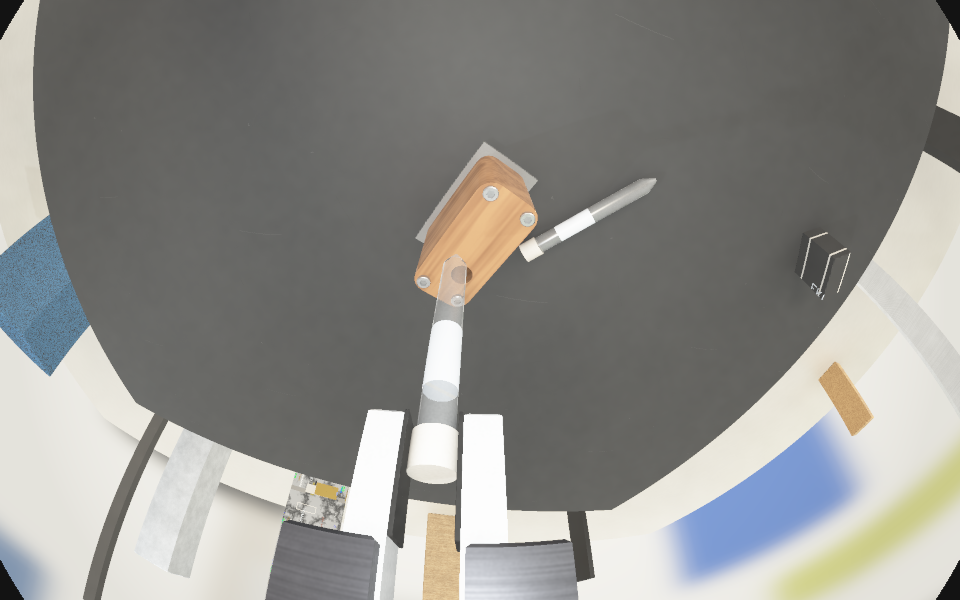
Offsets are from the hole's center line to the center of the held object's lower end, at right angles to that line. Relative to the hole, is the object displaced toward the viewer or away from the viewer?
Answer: Toward the viewer

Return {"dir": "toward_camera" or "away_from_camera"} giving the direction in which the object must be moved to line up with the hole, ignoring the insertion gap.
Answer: {"dir": "away_from_camera"}

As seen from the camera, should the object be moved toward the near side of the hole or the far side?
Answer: far

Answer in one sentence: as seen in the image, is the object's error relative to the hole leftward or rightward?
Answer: Its error is leftward.
